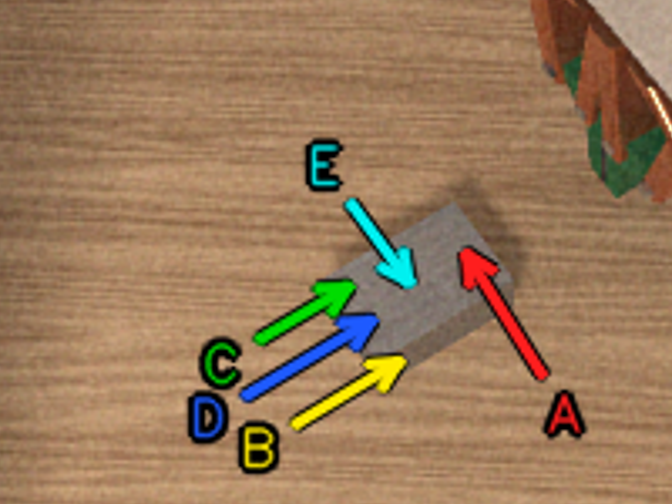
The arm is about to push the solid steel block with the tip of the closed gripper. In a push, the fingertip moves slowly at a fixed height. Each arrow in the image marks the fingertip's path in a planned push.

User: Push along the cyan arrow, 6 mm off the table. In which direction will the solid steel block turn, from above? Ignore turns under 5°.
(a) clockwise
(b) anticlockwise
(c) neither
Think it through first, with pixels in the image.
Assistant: The push goes from (351, 204) to (408, 281).
In the image, it goes mostly down.
The center of mass is at (418, 293).
The push's line passes through the center of mass.
Pushing down, through the center of mass, slides it with almost no turn.
Answer: c
